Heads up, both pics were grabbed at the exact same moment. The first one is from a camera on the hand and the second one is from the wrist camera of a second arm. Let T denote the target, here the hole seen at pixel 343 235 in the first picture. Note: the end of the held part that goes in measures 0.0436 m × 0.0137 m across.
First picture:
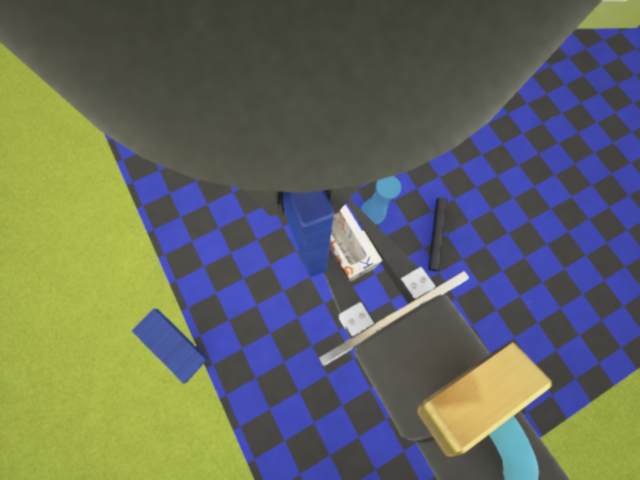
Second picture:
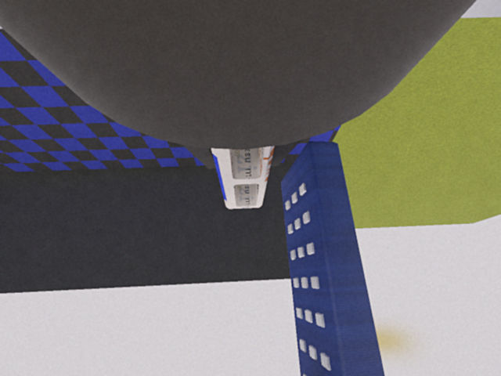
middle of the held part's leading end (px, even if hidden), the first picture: [307, 247]
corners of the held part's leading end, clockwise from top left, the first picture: [290, 225], [304, 220], [325, 270], [310, 276]
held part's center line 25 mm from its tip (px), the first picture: [306, 237]
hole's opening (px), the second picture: [246, 160]
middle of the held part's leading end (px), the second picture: [304, 164]
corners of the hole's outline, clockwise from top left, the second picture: [227, 133], [267, 131], [260, 178], [232, 179]
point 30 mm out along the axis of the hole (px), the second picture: [250, 223]
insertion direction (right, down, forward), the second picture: [-0.05, -0.93, 0.35]
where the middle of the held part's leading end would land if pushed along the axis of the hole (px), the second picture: [304, 162]
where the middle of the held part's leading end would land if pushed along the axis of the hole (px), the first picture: [307, 247]
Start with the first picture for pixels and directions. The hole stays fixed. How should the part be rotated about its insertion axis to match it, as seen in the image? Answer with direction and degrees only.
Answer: counterclockwise 7 degrees
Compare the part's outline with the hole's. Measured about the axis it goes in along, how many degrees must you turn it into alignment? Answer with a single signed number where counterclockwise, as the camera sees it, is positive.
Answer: +7 degrees
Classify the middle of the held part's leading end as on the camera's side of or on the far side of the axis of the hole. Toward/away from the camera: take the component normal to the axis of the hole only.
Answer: camera's side
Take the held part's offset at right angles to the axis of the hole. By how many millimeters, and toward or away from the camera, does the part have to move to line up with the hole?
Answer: 12 mm away from the camera.
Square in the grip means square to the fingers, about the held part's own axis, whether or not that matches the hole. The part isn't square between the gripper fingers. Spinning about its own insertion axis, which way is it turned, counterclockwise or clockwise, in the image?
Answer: counterclockwise
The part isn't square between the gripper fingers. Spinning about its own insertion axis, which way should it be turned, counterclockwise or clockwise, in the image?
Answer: clockwise
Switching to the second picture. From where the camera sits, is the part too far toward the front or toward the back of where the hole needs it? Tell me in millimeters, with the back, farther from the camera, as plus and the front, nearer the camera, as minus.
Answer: +9 mm
